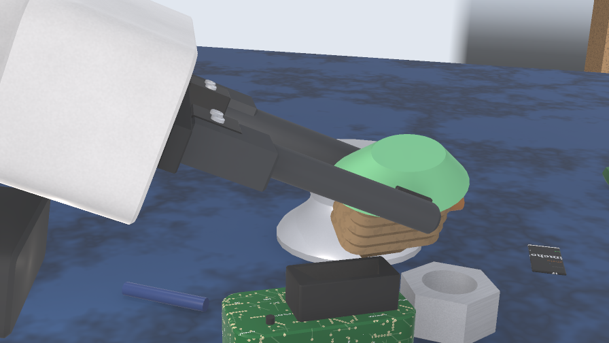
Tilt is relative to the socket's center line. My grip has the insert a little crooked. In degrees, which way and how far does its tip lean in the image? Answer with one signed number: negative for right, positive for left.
9°

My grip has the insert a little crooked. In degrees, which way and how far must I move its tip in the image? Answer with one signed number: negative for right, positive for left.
-9°

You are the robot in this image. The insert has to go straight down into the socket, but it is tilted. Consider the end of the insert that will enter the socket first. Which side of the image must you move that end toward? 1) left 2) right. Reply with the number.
2

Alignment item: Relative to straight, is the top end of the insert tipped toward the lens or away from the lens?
The top end is tipped 29° toward the lens.

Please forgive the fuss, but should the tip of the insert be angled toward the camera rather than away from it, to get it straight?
Yes

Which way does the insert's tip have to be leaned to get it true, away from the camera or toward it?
Toward

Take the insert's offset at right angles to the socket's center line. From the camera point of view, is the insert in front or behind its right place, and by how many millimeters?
Behind, 17 mm

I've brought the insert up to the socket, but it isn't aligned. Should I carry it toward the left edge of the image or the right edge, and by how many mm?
The left edge, 14 mm

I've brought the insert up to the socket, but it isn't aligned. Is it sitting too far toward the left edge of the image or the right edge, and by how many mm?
The right edge, 14 mm

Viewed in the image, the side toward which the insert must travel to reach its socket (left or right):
Left
